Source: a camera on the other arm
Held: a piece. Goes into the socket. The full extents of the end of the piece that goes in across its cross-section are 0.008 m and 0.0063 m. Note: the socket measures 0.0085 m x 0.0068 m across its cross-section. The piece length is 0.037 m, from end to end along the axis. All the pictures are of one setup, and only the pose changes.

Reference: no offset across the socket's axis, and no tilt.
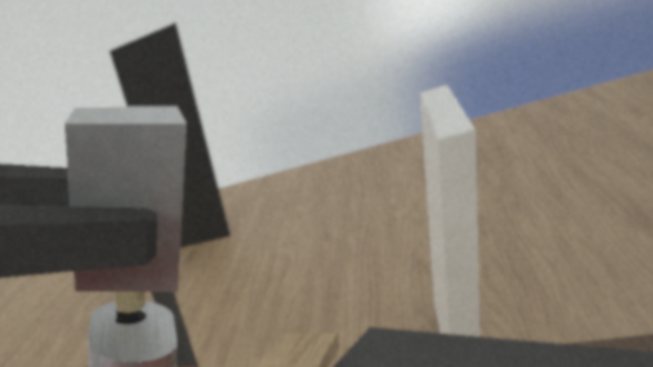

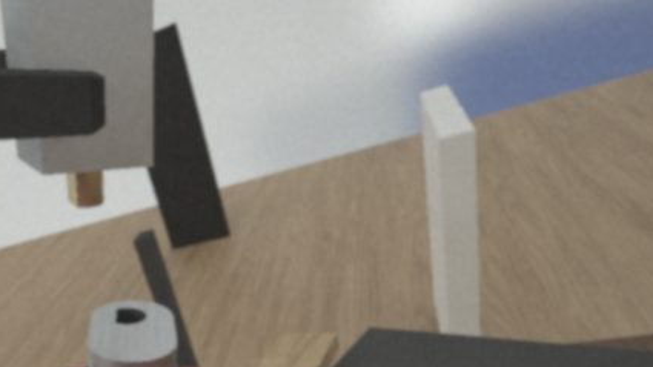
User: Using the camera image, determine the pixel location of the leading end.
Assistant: [83, 203]

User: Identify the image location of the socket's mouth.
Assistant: [127, 315]

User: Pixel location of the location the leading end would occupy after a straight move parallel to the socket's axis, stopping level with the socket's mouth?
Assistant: [89, 316]

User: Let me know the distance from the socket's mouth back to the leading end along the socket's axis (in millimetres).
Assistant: 24 mm
